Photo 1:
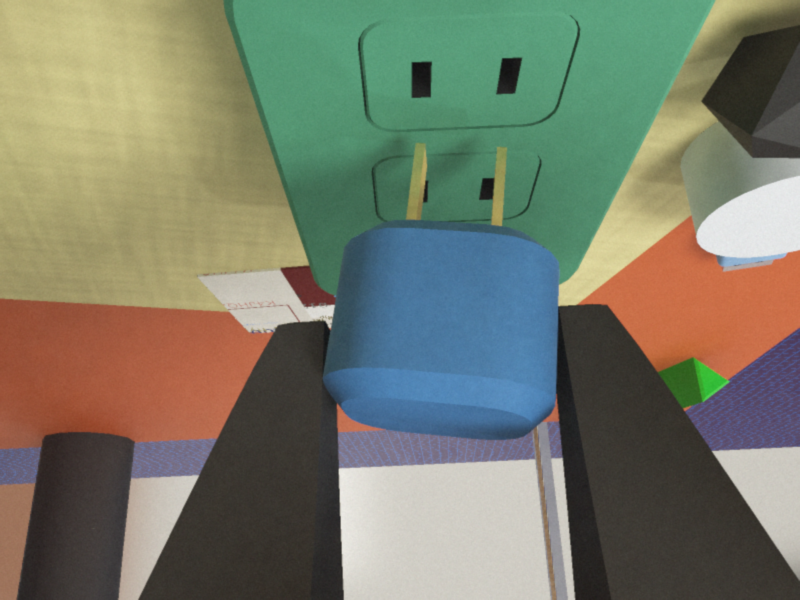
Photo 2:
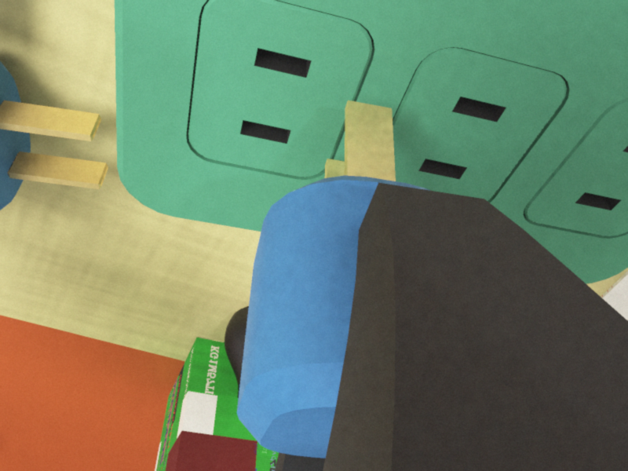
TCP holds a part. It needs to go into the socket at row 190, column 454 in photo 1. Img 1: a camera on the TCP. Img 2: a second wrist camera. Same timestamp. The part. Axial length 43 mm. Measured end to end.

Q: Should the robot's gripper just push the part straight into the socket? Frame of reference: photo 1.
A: Not yet. Tilt the part's back end 9° right, pivoting on its tip. Twist it 3° clockwise, as seen from its back end. Move the part 2 mm left and 18 mm to the far side. Then slide it straight in.
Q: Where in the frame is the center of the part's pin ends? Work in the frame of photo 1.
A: (461, 155)
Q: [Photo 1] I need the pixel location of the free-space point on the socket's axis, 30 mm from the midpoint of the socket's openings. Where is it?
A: (466, 342)
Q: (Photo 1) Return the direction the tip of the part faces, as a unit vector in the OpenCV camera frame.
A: [0.11, -0.92, 0.38]
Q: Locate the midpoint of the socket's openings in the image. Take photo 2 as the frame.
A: (459, 140)
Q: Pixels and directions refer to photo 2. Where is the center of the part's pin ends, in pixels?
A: (356, 136)
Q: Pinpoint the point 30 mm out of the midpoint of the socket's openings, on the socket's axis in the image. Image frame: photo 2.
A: (502, 296)
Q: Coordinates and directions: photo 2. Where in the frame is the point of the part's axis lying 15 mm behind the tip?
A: (356, 219)
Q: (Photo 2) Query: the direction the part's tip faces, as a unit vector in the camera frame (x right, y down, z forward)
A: [0.04, -0.85, 0.53]
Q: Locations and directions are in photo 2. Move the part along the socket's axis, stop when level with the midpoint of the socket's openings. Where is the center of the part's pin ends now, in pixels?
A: (354, 118)
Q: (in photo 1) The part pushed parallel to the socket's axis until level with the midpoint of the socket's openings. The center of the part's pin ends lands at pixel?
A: (459, 132)
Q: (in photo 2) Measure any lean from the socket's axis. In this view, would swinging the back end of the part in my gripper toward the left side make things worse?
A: Yes
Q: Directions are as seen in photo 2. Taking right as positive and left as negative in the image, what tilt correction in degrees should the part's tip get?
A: -4°
